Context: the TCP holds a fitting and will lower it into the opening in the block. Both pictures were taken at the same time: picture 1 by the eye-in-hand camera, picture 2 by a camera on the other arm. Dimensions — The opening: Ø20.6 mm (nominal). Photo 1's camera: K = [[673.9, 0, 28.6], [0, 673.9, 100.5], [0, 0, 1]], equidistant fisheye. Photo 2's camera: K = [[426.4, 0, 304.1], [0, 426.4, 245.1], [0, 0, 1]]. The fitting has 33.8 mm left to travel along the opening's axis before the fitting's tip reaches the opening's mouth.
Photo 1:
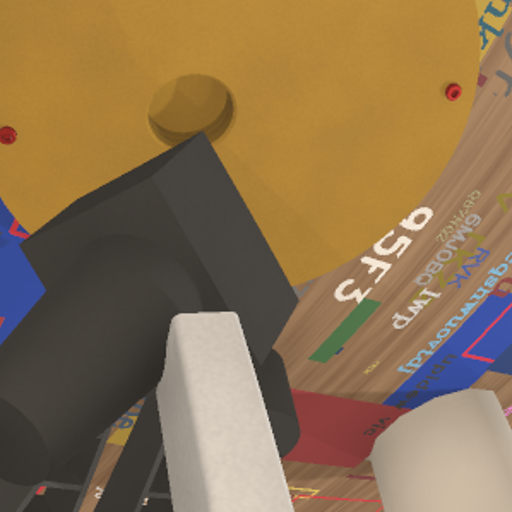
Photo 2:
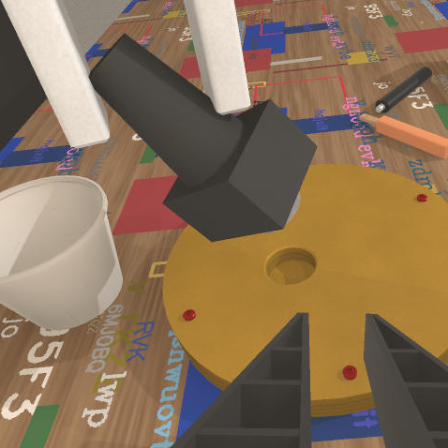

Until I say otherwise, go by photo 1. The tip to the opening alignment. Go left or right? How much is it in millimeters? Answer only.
4.2 mm right

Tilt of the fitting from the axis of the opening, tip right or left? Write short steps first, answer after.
Tip at (200, 230)
50 mm back along its center line: (70, 369)
If it were straight, that would be at (240, 447)
The difference has a component of 147.2 px left
At about 6.91 px/mm, that's 147.2 / 6.91 = 21.3 mm
Its rear end leans asin(21.3 / 50) = 25° that way, so its tip points right
Answer: right

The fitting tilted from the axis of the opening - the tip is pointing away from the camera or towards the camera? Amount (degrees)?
22° away

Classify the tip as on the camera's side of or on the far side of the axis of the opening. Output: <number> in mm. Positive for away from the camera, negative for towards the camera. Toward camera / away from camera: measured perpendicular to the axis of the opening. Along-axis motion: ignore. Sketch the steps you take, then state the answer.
Photo 1: tip at (200, 230), opening at (191, 115)
Photo 2: tip at (279, 211), opening at (290, 264)
Let g be the gap along the axis, d the offset away from photo 1's camera, and s the offset to the right in photo 1
s ≈ -4.2 mm
In photo 1 it looks 22.7 mm out along the axis: 0.54 g + 0.84 d + 0.02 s = 22.7
In photo 2 it looks 18.4 mm out along the axis: 0.69 g - 0.6 d + 0.4 s = 18.4
Solving: g = 33.8 mm, d = 5.4 mm
Answer: +5.4
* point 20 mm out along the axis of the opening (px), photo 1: (205, 164)
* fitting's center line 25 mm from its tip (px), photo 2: (226, 164)
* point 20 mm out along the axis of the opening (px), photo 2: (284, 227)
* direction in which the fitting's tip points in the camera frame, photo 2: [0.62, 0.54, 0.57]
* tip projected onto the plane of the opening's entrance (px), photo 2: (291, 276)
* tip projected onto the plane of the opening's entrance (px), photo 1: (179, 138)
